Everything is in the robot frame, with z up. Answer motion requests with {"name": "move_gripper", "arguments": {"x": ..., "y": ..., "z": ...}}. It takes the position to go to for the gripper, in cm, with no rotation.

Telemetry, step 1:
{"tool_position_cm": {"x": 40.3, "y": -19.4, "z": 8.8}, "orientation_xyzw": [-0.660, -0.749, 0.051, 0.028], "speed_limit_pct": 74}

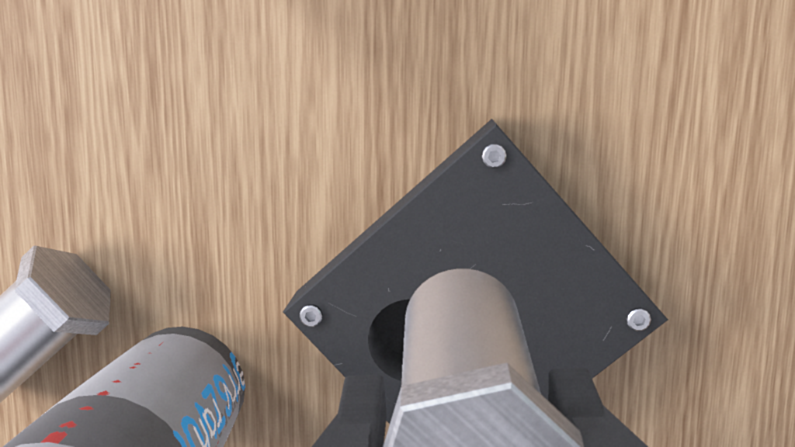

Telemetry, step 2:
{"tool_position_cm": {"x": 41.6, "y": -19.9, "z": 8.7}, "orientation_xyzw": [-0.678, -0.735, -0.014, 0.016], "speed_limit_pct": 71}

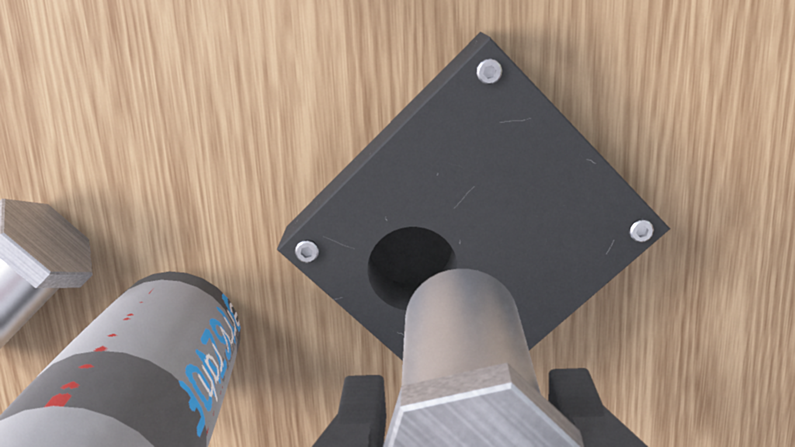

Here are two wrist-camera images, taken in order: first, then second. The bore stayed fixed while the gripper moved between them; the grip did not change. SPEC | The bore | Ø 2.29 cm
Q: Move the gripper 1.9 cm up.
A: {"name": "move_gripper", "arguments": {"x": 41.6, "y": -19.9, "z": 10.6}}

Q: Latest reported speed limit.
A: 71%

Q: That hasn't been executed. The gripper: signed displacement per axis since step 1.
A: {"x": 1.3, "y": -0.5, "z": -0.1}
